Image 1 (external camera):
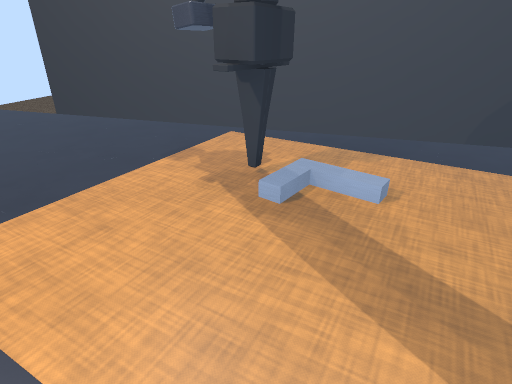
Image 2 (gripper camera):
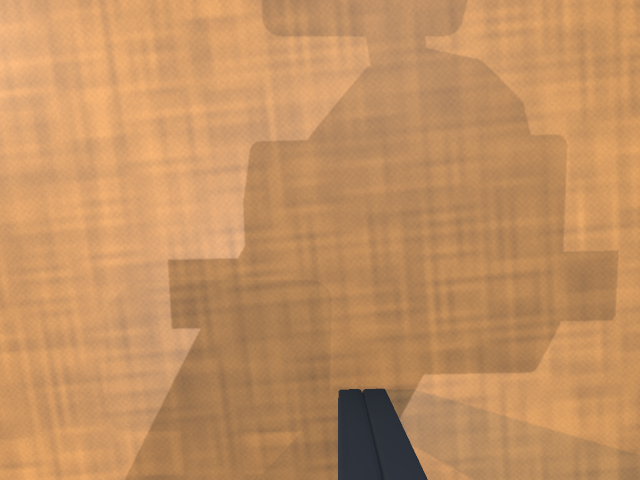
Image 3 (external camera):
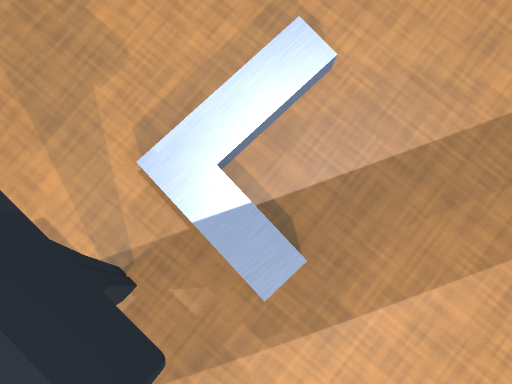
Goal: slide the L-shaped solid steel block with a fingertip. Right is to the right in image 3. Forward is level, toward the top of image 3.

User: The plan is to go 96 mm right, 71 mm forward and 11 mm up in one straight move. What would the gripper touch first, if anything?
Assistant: The L-shaped solid steel block
